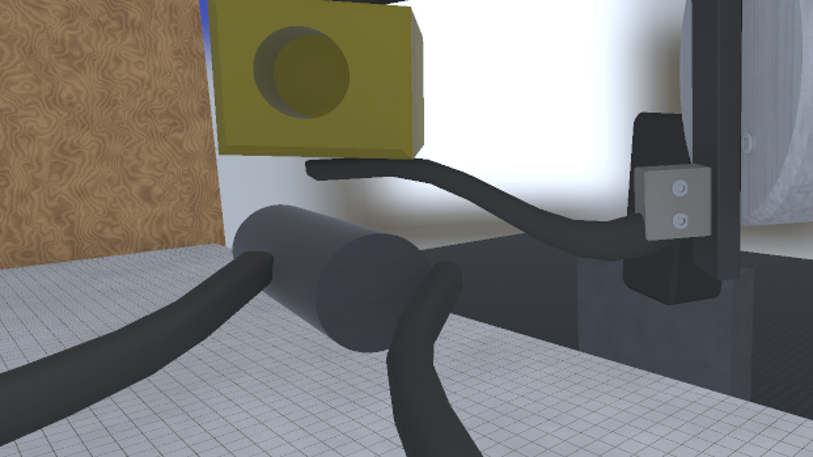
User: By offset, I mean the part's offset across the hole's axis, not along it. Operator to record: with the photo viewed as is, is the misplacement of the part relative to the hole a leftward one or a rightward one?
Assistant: Leftward

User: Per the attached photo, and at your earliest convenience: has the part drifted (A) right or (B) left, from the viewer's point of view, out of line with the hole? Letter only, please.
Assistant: B

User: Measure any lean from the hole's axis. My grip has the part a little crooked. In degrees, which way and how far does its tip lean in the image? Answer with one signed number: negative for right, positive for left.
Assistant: 29.1°

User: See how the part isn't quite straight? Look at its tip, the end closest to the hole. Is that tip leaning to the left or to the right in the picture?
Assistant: Left

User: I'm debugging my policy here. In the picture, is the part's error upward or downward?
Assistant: Downward

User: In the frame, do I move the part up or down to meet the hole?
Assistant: up

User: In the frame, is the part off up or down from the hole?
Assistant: down
